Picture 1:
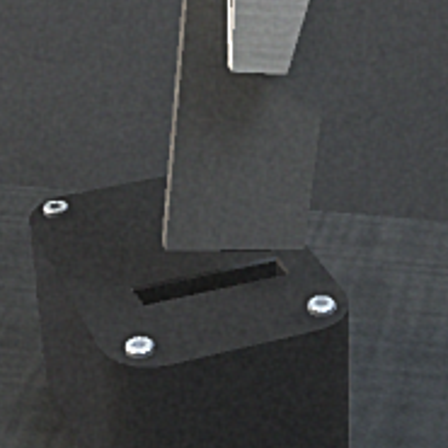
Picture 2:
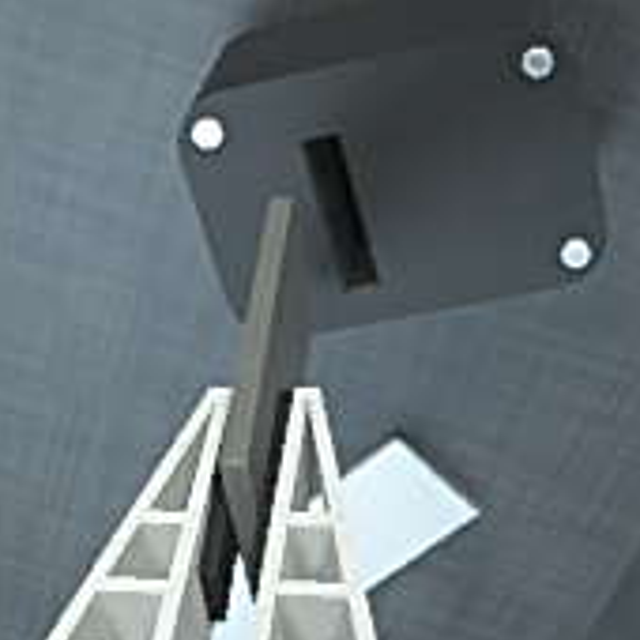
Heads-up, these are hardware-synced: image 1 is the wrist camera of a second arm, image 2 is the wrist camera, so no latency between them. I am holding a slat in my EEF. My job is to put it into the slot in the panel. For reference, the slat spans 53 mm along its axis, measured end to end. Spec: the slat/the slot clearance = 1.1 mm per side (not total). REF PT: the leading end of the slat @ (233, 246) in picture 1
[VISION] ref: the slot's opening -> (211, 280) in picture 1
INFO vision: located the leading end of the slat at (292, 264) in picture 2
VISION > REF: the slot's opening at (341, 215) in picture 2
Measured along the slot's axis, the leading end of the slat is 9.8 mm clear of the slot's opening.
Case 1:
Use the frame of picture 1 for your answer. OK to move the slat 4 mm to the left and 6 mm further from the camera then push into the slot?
No. Swing the slat's rear end 7.4 deg to the left, pivoting on its tip. Roll it 9.1 deg anticlockwise, as seen from its rear end. Then make that move, and push it straight in.
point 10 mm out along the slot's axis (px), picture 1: (208, 227)
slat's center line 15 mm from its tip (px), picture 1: (242, 161)
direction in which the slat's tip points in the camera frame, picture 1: [-0.14, 0.87, 0.48]
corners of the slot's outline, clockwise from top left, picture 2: (302, 143), (337, 135), (378, 284), (345, 291)
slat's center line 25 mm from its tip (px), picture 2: (274, 375)
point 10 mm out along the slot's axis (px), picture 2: (336, 245)
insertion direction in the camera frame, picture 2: [0.05, -0.45, 0.89]
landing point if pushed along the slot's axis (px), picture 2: (299, 234)
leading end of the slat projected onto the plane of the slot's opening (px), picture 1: (235, 298)
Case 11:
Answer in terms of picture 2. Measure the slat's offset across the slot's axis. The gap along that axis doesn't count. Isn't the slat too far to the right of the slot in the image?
No
